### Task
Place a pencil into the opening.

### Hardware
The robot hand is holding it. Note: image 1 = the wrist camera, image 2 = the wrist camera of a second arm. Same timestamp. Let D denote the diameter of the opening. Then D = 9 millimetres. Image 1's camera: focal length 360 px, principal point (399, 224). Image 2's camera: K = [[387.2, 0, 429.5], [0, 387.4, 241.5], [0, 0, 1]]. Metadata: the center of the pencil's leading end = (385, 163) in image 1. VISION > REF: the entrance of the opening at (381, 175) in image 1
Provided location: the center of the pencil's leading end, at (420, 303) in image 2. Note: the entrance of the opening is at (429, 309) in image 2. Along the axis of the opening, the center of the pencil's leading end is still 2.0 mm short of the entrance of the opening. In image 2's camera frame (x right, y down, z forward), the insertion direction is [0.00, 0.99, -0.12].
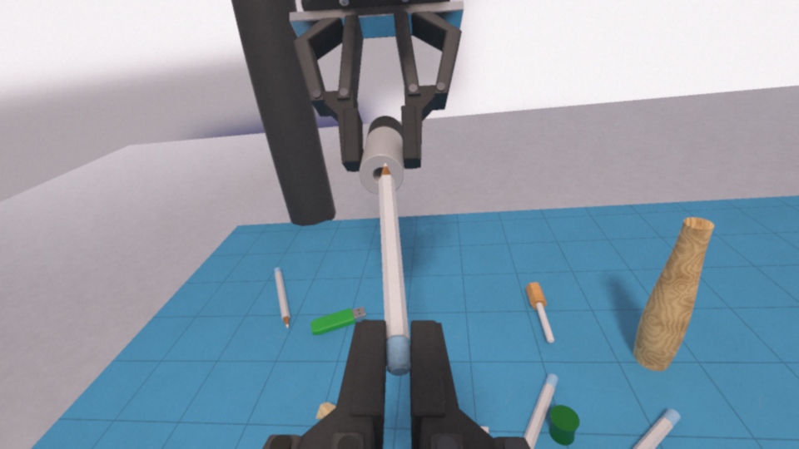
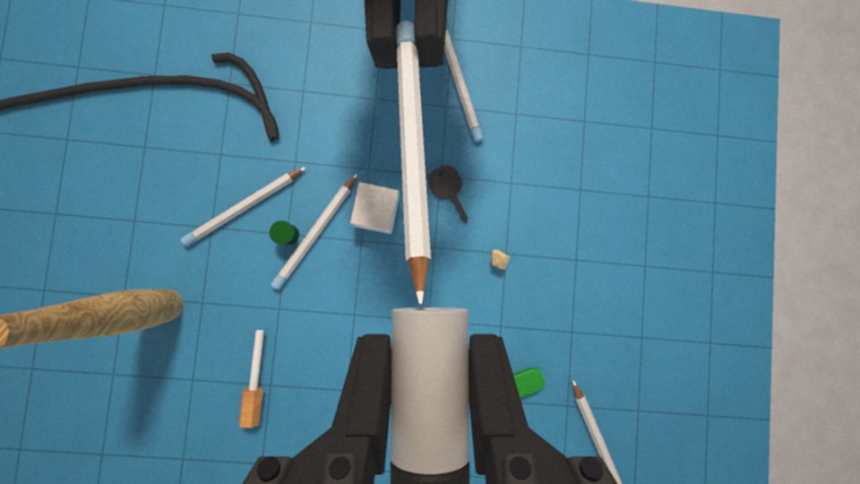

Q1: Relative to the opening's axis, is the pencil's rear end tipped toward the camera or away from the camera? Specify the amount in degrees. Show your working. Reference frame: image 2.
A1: If it were straight, the pencil would be seen about 88° from end-on
It's seen about 100° from end-on
Its rear end leans 100 - 88 = 12° away from the camera, so its leading end points toward the camera
So: 12° away

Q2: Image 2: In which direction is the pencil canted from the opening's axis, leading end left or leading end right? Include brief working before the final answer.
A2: Leading end at (420, 303)
50 mm back along its center line: (412, 155)
If it were straight, that would be at (421, 139)
The difference has a component of 9.0 px left
At about 3.1 px/mm, that's 9.0 / 3.1 = 2.9 mm
Its rear end leans asin(2.9 / 50) = 3° that way, so its leading end points right
So: right

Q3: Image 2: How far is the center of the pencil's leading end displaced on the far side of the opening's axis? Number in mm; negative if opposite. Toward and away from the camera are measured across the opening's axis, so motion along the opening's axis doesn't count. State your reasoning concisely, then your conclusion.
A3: Image 2: leading end at (420, 303), opening at (429, 309)
Image 1: leading end at (385, 163), opening at (381, 175)
Let g be the gap along the axis, d the offset away from image 2's camera, and s the offset to the right in image 2
s ≈ -2.9 mm
In image 2 it looks 1.7 mm out along the axis: 1.0 g + 0.05 d = 1.7
In image 1 it looks -6.2 mm out along the axis: 0.44 g + 0.88 d + 0.17 s = -6.2
Solving: g = 2.1 mm, d = -7.5 mm
So: -7.5
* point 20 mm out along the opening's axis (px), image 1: (379, 194)
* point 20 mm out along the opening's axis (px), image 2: (429, 245)
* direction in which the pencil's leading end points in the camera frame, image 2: [0.06, 0.94, -0.33]
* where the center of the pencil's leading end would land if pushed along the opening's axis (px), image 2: (420, 310)
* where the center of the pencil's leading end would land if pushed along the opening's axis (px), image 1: (385, 162)

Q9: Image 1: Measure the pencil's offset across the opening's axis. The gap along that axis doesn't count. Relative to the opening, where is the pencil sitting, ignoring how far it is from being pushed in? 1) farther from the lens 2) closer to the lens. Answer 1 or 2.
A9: 2

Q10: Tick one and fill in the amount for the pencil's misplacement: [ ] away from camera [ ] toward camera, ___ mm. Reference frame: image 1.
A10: Toward camera, 7.9 mm
